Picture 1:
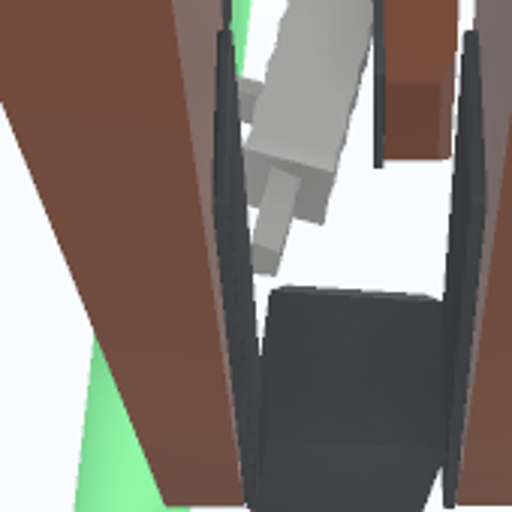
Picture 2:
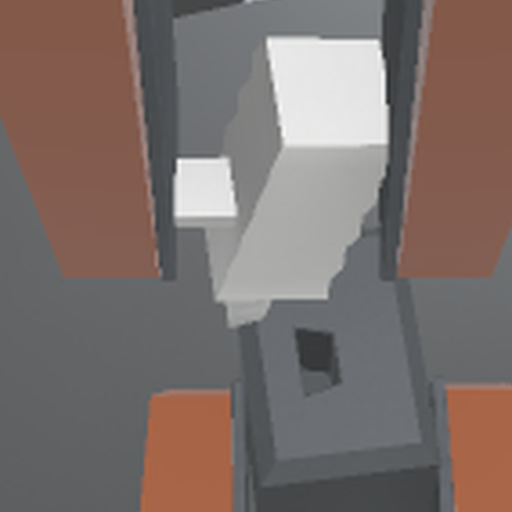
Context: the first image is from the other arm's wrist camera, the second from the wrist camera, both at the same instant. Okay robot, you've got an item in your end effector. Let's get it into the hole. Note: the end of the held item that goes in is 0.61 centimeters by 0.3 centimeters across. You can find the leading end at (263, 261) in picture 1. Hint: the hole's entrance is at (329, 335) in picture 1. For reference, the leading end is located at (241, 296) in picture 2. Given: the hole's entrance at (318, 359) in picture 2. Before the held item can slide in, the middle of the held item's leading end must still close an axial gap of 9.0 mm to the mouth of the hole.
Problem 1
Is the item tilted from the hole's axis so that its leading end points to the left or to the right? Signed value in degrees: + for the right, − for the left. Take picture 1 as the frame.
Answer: -12
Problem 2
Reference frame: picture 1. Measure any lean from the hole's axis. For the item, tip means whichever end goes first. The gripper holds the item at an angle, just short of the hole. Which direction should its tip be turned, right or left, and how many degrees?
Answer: Right, 12 degrees
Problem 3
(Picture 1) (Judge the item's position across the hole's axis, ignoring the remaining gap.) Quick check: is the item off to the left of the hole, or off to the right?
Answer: It's off to the left.
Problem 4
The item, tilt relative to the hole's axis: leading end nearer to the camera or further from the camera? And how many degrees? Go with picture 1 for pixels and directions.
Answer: Nearer, 1°
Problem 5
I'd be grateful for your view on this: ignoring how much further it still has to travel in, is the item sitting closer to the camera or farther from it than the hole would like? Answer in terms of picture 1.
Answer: farther
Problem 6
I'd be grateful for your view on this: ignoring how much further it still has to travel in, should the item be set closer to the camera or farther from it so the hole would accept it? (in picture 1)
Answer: closer
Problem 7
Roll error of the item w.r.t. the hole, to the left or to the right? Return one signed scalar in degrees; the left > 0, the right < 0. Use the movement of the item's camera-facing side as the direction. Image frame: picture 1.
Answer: 0
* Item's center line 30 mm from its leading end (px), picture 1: (331, 17)
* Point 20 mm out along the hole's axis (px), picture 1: (331, 153)
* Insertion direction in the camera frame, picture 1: [0.00, 0.94, -0.34]
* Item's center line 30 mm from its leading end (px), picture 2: (327, 103)
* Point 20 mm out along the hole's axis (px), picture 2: (324, 255)
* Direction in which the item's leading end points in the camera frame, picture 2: [-0.28, 0.42, 0.86]
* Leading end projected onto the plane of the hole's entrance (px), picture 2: (242, 341)
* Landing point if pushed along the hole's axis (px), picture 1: (261, 344)
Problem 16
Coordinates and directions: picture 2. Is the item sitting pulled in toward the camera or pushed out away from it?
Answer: Pushed out away from the camera, 1.6 mm.
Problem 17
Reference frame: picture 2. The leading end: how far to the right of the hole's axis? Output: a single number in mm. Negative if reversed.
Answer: -6.6
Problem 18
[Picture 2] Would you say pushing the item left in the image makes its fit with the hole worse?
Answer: Yes
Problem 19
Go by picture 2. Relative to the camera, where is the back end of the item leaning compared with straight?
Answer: Away from the camera
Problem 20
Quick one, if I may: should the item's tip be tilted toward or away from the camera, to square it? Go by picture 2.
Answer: Away
